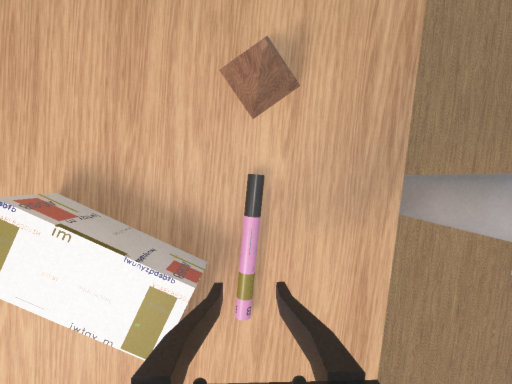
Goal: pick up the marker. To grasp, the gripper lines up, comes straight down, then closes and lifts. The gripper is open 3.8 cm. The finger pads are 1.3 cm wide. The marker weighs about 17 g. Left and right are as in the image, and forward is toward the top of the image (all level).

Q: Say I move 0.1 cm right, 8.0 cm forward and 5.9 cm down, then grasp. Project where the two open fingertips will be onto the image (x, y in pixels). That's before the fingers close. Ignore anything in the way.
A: [230, 178] and [270, 178]

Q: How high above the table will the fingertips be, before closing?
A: 0.8 cm

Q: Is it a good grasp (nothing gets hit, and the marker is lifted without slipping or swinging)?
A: Yes
